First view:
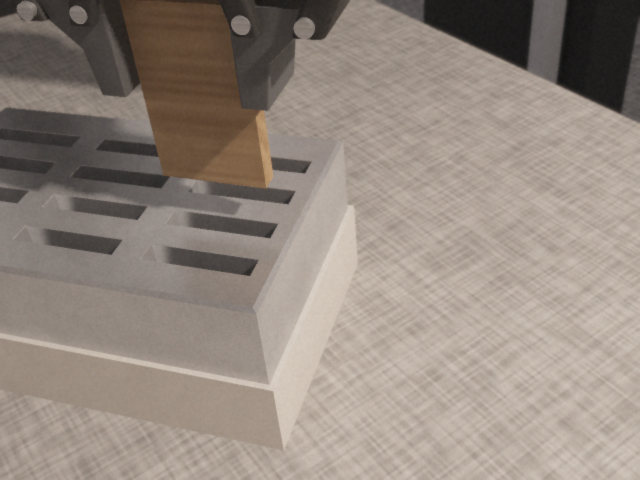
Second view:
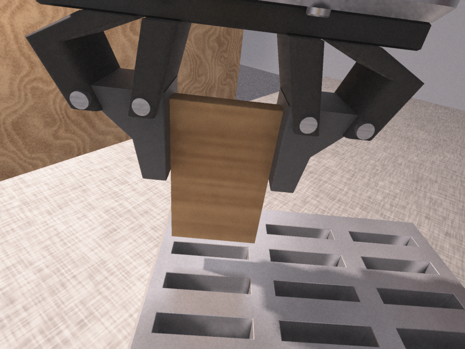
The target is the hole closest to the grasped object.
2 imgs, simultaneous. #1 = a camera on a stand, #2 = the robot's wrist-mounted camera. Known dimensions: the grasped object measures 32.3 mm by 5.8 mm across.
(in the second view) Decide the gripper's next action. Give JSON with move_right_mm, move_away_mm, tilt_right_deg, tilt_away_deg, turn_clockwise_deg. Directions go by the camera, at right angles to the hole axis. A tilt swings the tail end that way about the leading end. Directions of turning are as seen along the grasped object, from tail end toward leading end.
{"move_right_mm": -0.5, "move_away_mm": 4.4, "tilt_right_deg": 0, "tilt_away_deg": 0, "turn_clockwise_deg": 0}
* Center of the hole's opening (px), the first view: (221, 223)
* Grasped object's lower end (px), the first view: (217, 176)
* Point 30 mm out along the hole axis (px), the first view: (203, 137)
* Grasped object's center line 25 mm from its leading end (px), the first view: (203, 100)
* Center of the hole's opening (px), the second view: (211, 250)
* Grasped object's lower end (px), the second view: (213, 234)
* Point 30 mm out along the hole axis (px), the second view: (216, 195)
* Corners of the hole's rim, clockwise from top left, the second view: (174, 241), (248, 247), (249, 259), (171, 253)
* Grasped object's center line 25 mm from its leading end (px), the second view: (219, 183)
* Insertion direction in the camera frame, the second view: [-0.11, 0.84, 0.54]
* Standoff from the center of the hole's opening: 13.8 mm
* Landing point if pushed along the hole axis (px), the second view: (211, 258)
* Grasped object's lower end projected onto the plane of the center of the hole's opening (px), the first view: (225, 214)
